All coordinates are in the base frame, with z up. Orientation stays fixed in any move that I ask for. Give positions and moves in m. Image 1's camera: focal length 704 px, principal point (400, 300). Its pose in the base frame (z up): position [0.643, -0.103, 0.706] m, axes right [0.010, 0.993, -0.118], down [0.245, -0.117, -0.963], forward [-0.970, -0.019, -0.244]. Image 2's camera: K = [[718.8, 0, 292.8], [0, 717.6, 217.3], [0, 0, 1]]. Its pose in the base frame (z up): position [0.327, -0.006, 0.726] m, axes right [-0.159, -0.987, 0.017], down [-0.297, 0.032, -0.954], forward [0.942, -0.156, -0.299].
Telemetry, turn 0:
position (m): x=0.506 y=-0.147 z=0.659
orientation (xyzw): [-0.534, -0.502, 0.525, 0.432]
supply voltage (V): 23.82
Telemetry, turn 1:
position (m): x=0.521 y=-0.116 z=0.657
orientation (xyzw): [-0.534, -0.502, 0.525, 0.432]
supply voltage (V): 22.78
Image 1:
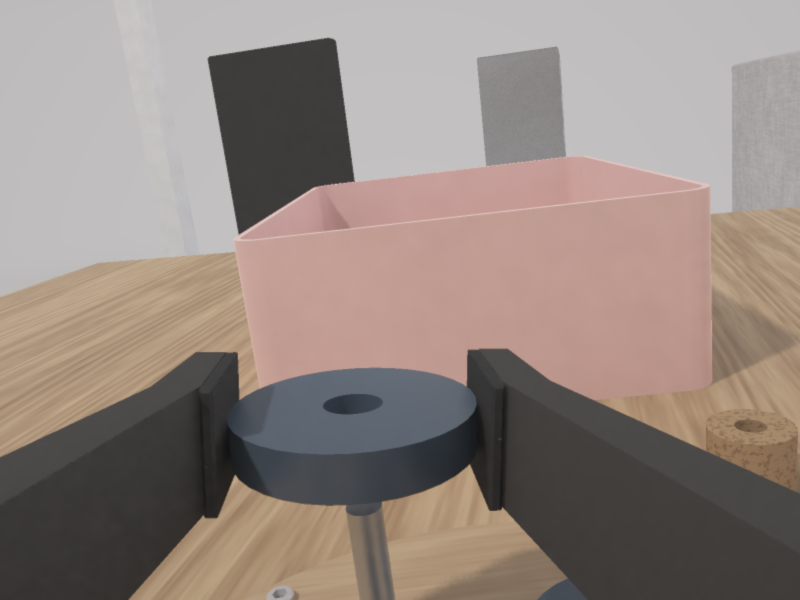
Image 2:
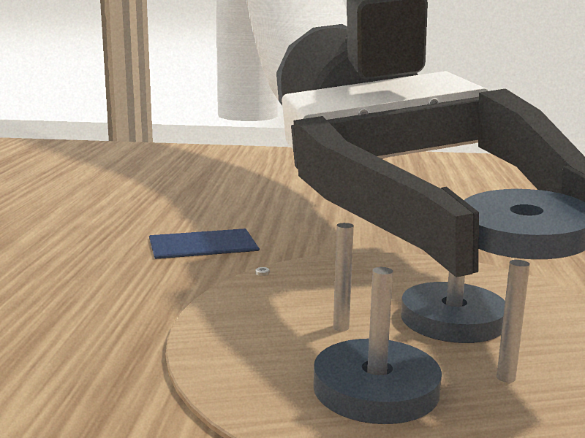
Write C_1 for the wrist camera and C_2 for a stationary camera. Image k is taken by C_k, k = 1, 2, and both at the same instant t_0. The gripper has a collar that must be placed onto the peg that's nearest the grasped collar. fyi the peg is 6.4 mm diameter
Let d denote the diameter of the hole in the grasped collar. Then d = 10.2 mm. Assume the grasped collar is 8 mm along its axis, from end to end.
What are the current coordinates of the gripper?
x=0.521 y=-0.116 z=0.657

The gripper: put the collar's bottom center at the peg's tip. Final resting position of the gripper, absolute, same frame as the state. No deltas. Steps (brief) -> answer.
Now at x=0.521 y=-0.116 z=0.657
Move by x=0.001 y=0.000 z=-0.011
x: 0.521 + 0.001 = 0.522
y: -0.116 + 0.000 = -0.116
z: 0.657 - 0.011 = 0.646
Final answer: x=0.522 y=-0.116 z=0.646

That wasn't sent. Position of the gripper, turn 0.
x=0.506 y=-0.147 z=0.659

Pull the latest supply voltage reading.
22.78 V
